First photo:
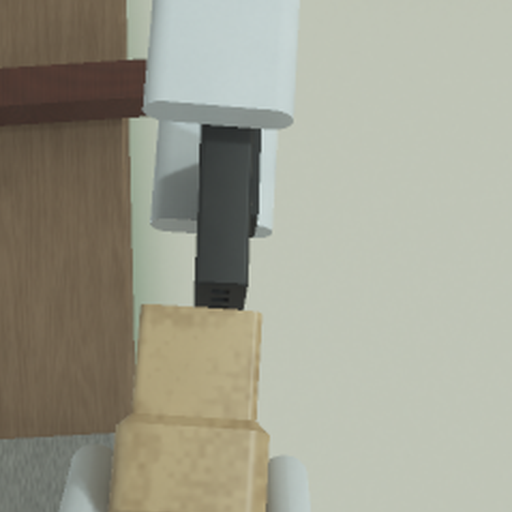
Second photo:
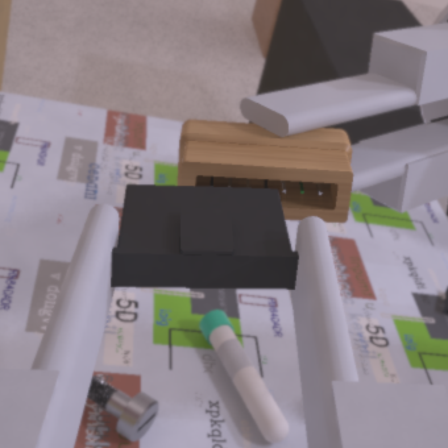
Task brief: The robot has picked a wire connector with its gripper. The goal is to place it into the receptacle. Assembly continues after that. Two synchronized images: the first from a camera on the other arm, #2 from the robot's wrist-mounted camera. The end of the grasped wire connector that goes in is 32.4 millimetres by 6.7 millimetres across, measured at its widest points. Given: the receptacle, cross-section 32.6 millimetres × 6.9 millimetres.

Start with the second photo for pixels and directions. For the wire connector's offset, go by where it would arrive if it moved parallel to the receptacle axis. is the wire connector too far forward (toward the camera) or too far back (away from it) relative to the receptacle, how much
too far forward, 3.2 mm
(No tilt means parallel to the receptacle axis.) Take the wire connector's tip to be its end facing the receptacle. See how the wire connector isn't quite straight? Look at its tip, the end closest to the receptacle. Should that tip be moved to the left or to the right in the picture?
Right
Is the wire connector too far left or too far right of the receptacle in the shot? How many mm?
Left, 14.1 mm
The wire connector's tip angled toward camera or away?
toward
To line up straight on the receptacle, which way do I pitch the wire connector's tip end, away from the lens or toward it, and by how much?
Away from the lens, 2°
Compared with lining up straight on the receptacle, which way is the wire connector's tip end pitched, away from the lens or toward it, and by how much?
Toward the lens, 2°
